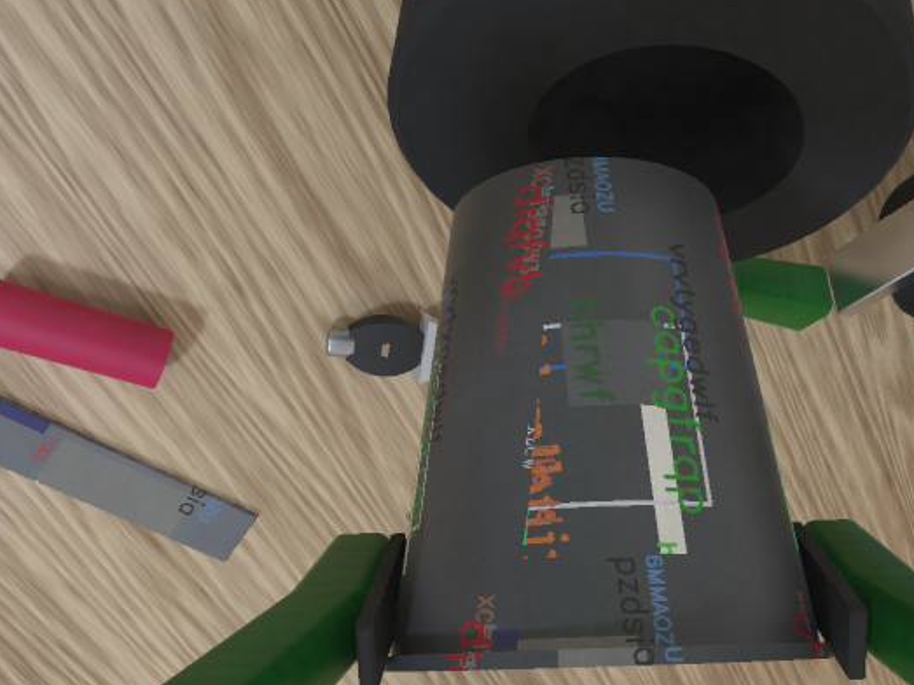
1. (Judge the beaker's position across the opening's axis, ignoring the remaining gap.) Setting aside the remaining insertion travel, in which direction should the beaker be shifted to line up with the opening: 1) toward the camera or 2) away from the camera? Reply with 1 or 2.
1

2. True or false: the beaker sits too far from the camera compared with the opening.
True

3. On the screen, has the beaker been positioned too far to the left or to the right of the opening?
It has been positioned too far to the left.

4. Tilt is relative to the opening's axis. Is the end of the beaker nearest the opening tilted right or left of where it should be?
left

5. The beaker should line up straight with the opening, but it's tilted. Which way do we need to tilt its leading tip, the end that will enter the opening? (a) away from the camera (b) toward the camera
a
